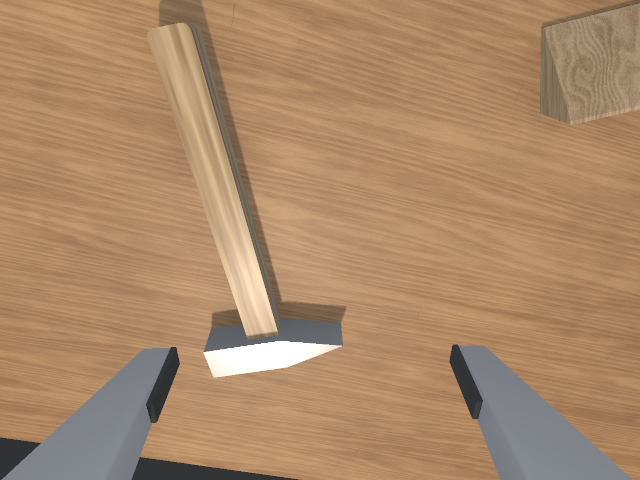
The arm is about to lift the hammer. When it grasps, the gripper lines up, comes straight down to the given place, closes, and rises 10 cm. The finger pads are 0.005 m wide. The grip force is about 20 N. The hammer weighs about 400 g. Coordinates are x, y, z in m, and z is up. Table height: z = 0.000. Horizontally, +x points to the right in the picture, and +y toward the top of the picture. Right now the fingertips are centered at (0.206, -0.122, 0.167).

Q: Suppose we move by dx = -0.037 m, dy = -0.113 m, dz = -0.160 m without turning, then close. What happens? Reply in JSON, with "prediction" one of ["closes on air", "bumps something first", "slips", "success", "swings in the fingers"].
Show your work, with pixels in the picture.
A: Open fingertips: (216, 315) and (307, 314)
Their height above the table: 0.007 m
Way in: clear.
The fingers overlap it by 0.011 m from their tips.
Width at the pads: 0.022 m
Once gripped, the pads press on it about 10° from head-on.
Weight: about 400 g
Center of mass: (259, 331), 0.011 m horizontally from the middle of where it's gripped
The pads can hold that.
Answer: {"prediction": "success"}

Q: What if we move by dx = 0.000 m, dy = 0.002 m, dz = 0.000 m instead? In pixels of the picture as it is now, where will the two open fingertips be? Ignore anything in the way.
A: (177, 347) and (451, 345)
